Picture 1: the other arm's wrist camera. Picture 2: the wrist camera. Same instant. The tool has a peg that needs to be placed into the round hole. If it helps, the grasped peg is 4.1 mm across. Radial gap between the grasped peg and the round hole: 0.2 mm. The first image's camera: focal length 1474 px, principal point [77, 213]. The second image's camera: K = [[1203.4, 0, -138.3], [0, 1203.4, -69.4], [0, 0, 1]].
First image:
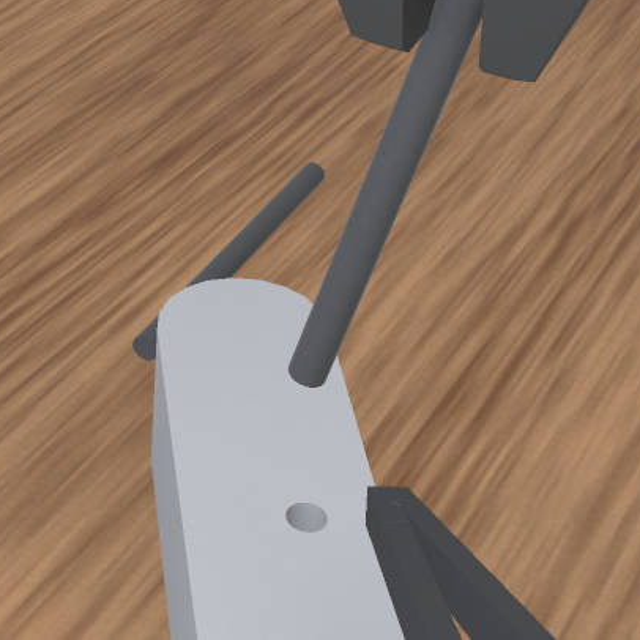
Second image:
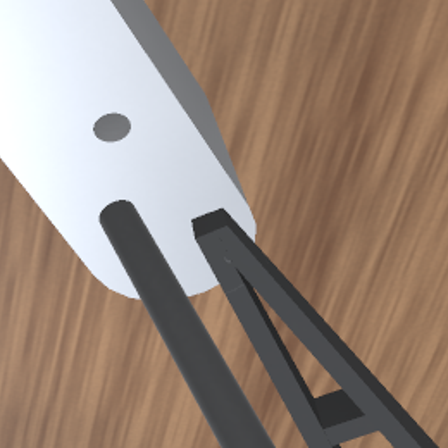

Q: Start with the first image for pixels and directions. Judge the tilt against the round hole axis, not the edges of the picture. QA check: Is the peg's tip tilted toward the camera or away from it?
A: The tip is tilted 4° away from the camera.
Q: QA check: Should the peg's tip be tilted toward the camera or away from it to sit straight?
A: The tip should be tilted 4° toward the camera.
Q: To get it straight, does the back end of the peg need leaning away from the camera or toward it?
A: Away from the camera
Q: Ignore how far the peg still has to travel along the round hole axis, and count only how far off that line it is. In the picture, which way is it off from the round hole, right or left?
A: left
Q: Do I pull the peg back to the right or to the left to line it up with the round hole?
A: right
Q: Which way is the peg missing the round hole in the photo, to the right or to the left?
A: It's missing it to the left.
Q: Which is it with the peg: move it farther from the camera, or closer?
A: Move it closer to the camera, 3.2 mm.
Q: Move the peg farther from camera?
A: No
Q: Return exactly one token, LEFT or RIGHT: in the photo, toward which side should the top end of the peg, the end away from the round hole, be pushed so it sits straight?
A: LEFT
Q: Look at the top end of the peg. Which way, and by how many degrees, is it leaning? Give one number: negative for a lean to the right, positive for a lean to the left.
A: -12°
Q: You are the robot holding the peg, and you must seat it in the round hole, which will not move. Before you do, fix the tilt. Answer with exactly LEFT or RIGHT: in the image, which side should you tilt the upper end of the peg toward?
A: LEFT
